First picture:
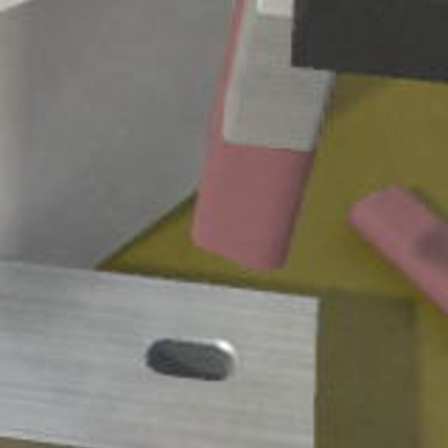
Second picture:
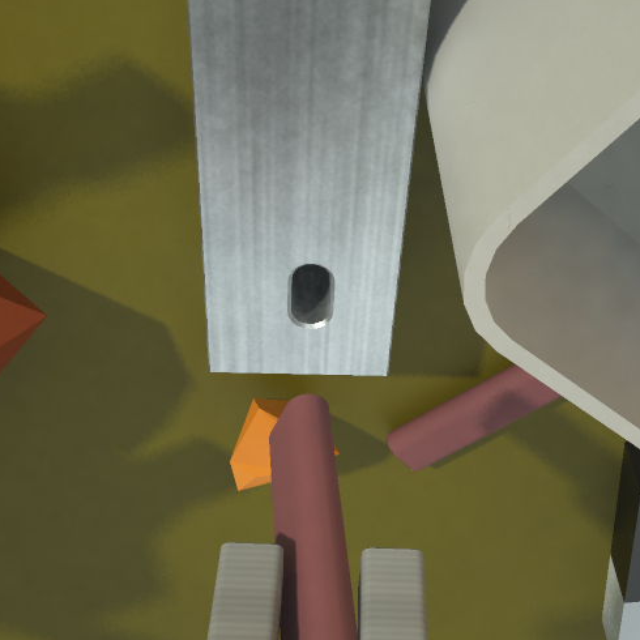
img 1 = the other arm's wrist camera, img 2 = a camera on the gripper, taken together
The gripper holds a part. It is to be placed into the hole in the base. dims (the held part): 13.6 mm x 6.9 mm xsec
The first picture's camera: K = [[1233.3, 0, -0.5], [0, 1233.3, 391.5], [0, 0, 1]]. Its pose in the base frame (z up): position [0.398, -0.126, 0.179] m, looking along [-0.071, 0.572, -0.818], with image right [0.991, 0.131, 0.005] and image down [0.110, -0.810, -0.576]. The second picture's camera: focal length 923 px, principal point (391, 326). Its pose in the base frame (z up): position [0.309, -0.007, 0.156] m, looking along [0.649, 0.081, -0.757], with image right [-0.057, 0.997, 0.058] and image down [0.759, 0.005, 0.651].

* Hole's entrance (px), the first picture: (190, 357)
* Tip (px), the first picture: (237, 247)
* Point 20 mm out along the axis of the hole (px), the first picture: (209, 273)
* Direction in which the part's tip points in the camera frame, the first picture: [-0.02, 0.64, 0.77]
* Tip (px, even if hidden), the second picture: (298, 421)
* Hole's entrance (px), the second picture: (311, 297)
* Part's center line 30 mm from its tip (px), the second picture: (313, 583)
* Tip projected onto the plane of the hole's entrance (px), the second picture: (301, 309)
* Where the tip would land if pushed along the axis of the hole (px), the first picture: (208, 368)
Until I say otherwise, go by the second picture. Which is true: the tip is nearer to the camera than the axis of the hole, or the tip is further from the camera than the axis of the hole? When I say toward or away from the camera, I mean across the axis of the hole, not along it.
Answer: Further
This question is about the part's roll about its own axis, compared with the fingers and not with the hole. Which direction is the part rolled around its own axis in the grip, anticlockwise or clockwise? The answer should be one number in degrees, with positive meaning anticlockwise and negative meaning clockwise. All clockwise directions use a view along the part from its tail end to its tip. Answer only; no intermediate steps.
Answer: -22
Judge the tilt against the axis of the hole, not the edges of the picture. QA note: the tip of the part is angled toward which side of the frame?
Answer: Left
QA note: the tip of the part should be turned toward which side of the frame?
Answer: Right
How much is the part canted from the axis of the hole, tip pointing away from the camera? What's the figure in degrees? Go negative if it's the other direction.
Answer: 0
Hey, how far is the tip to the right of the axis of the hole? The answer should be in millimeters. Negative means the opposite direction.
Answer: -1.7
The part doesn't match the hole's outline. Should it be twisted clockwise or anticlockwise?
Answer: anticlockwise
